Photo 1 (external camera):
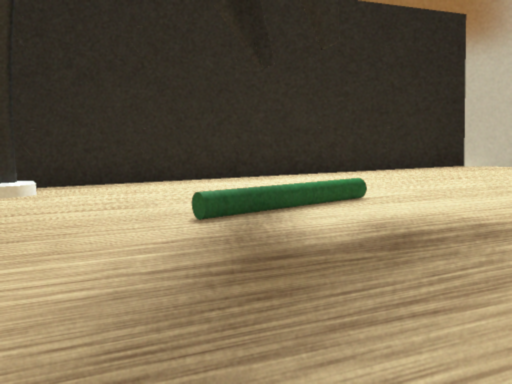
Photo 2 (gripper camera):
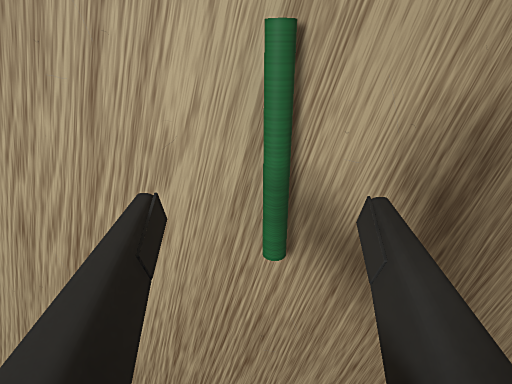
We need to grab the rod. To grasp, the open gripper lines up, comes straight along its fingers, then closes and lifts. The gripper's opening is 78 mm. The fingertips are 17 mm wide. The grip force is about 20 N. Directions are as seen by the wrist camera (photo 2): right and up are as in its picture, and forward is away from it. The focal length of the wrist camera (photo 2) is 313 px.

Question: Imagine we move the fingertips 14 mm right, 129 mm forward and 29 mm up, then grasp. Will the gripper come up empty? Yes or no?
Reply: No

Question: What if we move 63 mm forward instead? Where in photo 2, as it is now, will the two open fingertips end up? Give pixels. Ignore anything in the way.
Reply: (194, 201) and (325, 203)

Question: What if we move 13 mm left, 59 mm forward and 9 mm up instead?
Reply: (171, 185) and (305, 188)
